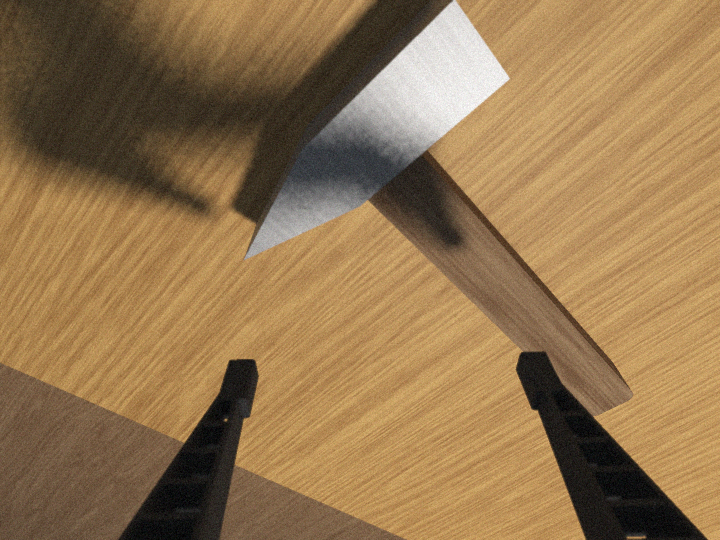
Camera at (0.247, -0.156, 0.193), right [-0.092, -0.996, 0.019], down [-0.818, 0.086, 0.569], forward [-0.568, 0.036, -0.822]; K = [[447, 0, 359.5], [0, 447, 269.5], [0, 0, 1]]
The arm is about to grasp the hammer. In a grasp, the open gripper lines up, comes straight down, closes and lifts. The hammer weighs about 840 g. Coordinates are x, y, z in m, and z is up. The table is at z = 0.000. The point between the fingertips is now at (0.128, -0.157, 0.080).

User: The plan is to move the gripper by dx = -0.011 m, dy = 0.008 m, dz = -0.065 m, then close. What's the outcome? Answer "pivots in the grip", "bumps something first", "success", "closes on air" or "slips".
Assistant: bumps something first

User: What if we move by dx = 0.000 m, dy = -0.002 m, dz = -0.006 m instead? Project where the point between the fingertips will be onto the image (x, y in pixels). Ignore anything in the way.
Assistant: (390, 351)

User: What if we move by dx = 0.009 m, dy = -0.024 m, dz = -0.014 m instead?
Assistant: (448, 315)

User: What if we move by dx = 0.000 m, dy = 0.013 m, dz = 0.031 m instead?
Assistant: (353, 444)

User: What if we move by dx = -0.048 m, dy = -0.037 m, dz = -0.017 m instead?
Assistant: (472, 404)

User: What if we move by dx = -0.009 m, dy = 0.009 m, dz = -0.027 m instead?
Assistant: (363, 331)

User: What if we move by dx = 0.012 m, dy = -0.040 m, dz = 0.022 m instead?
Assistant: (524, 379)
